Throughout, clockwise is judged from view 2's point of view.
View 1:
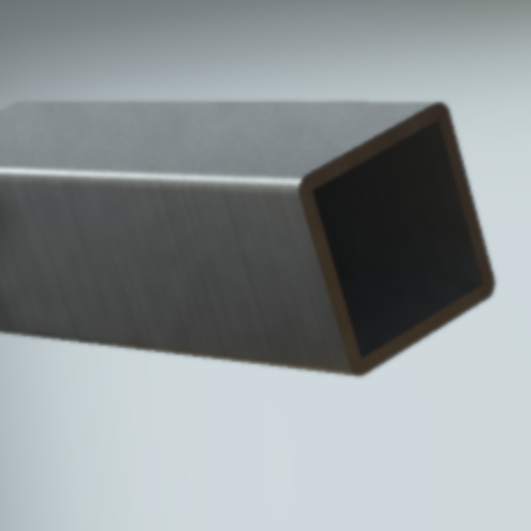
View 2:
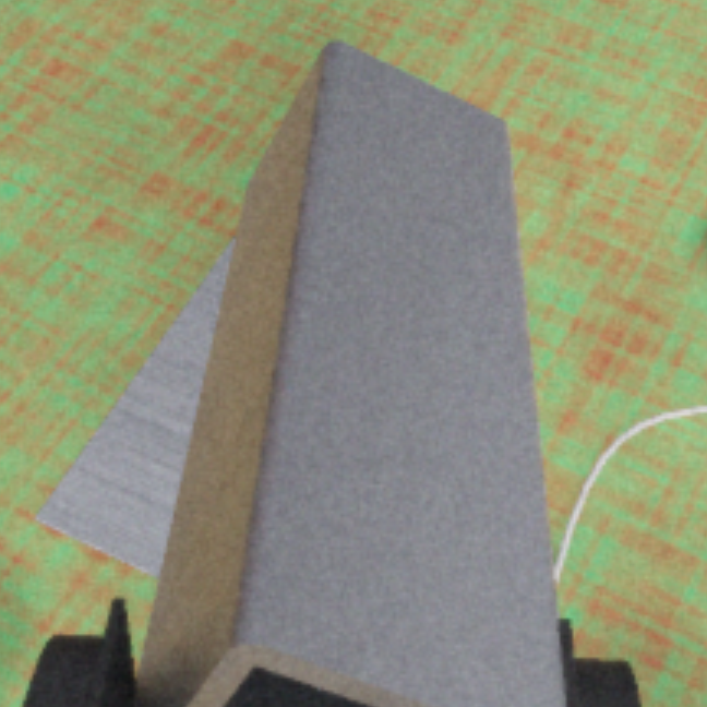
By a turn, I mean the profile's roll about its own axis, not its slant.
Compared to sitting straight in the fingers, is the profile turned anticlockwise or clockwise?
clockwise
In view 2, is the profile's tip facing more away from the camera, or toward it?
away
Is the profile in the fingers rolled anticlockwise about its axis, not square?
no
